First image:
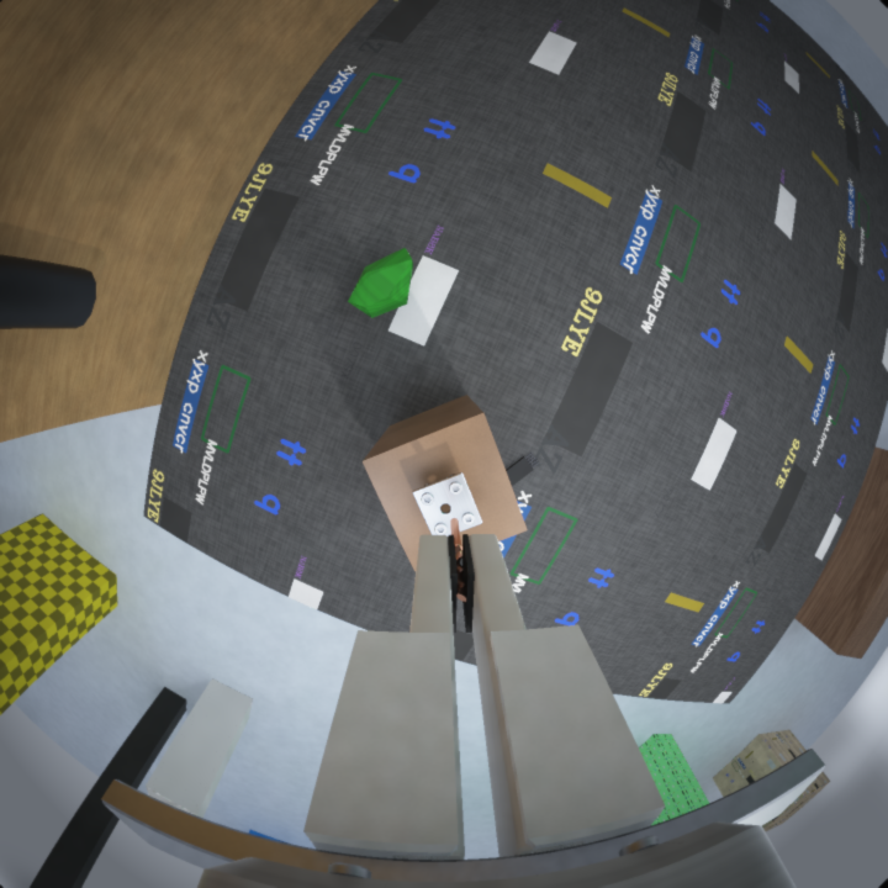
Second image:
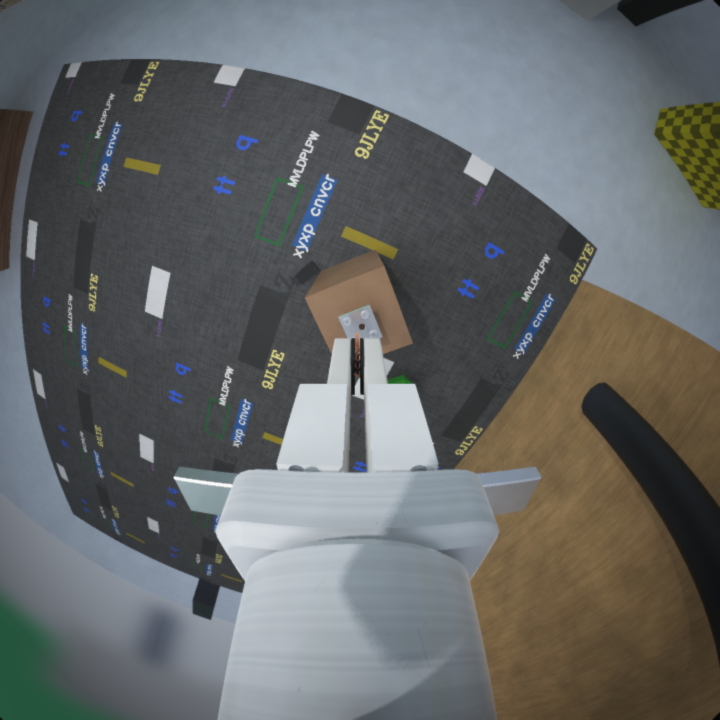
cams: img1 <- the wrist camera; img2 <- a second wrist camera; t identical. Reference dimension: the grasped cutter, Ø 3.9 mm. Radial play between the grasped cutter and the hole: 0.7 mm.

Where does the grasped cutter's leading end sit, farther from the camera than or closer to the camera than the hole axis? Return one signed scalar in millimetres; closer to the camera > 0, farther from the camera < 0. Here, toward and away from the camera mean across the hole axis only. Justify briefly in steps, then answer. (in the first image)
The first image: leading end at (454, 521), hole at (445, 508)
The second image: leading end at (357, 334), hole at (362, 327)
Let g be the gap along the axis, d the offset away from the first image's camera, and s the offset to the right in the first image
s ≈ 3.6 mm
In the first image it looks 5.8 mm out along the axis: 0.36 g + 0.93 d - 0.02 s = 5.8
In the second image it looks 4.8 mm out along the axis: 0.35 g - 0.94 d + 0.03 s = 4.8
Solving: g = 14.9 mm, d = 0.6 mm
So: -0.6
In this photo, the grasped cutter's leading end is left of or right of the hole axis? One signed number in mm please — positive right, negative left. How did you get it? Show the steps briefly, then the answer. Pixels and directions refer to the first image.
Leading end at (454, 521), hole at (445, 508)
Gap along the axis ≈ 14.8 mm
Pushed straight in, it lands at (453, 509)
Its miss has a component of 7.5 px right
Scale that way ≈ 2.08 px/mm
Offset = 7.5 / 2.08 = 3.6 mm
So: 3.6
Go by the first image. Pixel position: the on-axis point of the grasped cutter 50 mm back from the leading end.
(460, 580)
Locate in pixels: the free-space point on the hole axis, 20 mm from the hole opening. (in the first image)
(446, 525)
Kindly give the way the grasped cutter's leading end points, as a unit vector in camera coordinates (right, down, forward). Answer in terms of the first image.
[-0.01, -0.20, 0.98]
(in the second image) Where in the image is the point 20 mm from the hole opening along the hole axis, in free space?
(362, 337)
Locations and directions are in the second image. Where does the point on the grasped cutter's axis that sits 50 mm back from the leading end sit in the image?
(357, 367)
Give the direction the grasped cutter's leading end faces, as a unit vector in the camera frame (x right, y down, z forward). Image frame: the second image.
[0.00, -0.44, 0.90]
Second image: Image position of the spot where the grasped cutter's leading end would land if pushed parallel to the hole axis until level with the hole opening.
(357, 326)
